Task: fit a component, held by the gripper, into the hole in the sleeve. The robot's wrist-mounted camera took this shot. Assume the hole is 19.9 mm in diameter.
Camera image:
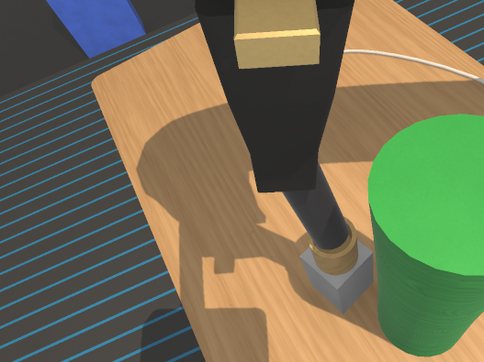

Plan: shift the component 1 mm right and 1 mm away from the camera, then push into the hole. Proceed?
Not yet. That move goes the wrong way. Tilt the component's back end 8 deg right and 4 deg toward the camera, pivoting on its tip. Shift the component 1 mm right and 1 mm toward the camera. Then push it straight in.

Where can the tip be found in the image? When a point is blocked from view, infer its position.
[330, 232]

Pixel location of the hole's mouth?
[331, 235]

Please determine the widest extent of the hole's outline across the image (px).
40

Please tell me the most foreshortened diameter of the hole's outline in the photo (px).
36

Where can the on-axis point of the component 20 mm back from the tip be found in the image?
[319, 212]

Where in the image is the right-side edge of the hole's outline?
[351, 231]

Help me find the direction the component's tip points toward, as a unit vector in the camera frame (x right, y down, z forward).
[0.34, 0.51, 0.79]

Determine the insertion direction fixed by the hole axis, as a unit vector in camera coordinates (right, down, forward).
[0.19, 0.49, 0.85]

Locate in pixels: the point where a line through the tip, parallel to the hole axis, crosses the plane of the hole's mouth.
[330, 234]

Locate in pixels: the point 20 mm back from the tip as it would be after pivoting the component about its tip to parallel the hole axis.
[325, 213]
